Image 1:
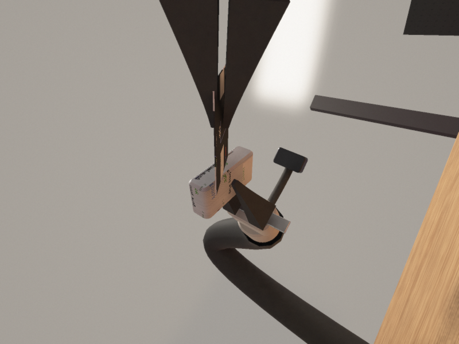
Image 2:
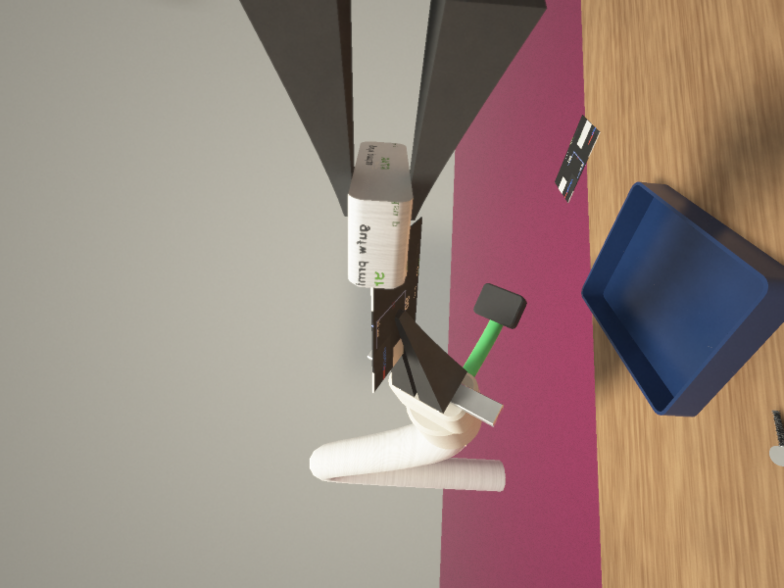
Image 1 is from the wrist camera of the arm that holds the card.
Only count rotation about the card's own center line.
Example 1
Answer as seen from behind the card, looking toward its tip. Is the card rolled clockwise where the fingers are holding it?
yes

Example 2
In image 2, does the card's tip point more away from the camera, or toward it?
toward

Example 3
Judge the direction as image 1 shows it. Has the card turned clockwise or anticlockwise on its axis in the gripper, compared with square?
clockwise

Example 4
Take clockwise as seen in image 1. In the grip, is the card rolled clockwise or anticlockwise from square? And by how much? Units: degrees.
clockwise, 10 degrees

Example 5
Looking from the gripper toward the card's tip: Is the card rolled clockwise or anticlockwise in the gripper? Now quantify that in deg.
clockwise, 10 degrees
